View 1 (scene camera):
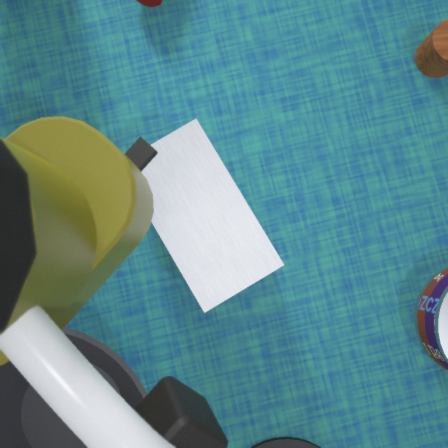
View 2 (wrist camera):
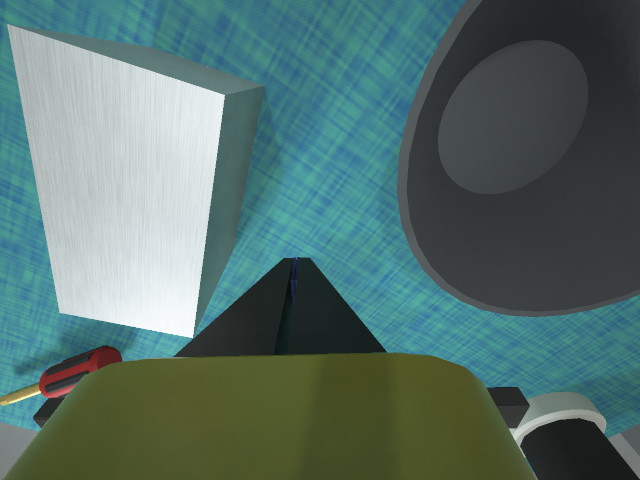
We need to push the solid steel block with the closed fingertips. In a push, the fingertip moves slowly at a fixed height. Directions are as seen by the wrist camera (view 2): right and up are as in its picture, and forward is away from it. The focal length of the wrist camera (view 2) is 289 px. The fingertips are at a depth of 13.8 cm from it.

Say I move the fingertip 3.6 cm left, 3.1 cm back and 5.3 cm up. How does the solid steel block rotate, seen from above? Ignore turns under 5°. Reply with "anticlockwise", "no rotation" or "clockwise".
anticlockwise

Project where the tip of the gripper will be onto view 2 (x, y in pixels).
[194, 134]

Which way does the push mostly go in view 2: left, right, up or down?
up

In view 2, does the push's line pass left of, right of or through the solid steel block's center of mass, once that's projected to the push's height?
Right of it

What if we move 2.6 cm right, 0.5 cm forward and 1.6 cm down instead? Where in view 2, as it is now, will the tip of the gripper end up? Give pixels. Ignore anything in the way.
[351, 301]
